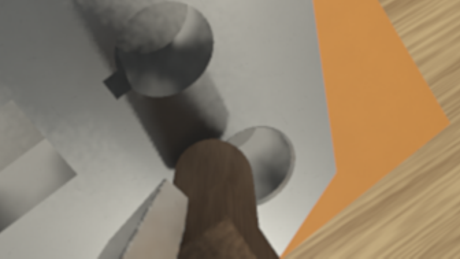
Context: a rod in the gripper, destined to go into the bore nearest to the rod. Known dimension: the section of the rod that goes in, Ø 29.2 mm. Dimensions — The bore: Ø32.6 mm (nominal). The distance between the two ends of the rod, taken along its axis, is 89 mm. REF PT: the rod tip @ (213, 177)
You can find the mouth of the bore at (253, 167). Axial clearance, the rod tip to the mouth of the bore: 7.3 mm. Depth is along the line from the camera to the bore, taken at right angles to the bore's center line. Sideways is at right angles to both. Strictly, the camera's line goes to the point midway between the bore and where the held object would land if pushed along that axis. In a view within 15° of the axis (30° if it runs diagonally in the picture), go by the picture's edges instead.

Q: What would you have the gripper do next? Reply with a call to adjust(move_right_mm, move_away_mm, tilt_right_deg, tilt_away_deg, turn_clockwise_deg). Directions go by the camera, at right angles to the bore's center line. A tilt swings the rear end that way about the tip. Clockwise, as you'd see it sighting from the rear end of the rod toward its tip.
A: adjust(14.9, 11.7, 9, 21, 0)
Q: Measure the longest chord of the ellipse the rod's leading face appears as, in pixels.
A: 69 px
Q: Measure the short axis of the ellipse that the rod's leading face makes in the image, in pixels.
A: 68 px
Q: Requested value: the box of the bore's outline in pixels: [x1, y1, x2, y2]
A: [213, 129, 292, 204]
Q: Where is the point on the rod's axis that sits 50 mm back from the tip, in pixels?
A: (211, 238)
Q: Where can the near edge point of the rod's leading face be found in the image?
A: (198, 146)
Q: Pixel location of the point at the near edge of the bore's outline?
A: (236, 136)
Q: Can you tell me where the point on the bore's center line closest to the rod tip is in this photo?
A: (260, 178)
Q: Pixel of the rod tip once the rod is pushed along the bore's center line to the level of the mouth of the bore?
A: (207, 166)
